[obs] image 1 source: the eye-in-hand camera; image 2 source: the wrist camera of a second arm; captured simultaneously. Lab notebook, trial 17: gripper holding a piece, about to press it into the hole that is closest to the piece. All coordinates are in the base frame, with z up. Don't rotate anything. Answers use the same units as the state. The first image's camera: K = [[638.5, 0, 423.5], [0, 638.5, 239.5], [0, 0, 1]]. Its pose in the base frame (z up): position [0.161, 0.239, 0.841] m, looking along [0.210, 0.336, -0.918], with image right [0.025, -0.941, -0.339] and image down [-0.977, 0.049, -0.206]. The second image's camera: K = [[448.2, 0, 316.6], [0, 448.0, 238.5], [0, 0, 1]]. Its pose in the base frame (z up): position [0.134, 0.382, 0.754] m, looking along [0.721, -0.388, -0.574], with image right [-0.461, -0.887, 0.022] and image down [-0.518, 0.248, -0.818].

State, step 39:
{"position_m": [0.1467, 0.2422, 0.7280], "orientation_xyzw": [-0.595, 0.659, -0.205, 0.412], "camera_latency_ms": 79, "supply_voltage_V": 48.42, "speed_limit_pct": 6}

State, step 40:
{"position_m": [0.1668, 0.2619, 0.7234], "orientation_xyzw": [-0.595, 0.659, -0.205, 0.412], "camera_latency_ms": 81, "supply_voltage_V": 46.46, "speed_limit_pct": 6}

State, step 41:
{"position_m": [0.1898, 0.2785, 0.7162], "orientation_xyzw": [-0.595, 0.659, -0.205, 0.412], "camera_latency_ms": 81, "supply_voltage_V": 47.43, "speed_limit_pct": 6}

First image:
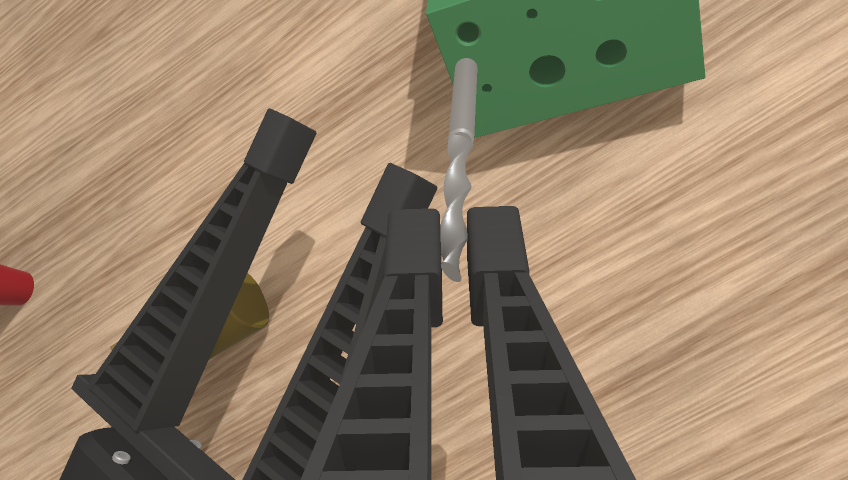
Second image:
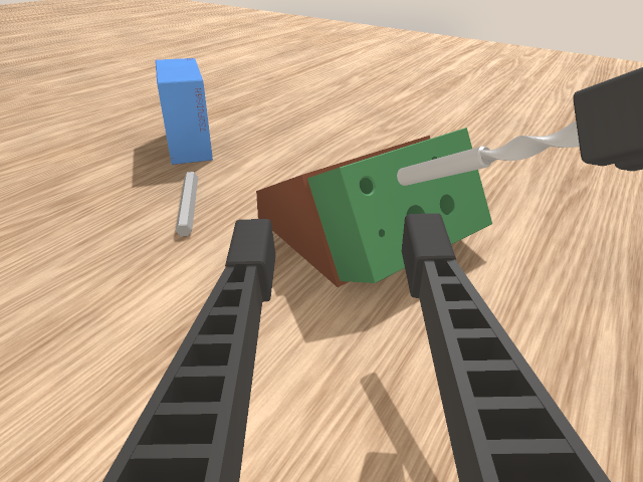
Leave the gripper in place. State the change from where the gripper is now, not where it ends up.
[0.0000, 0.0000, 0.0000]

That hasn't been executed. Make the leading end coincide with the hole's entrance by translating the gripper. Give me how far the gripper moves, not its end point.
[0.0171, 0.0028, -0.0112]

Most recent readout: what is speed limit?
6%
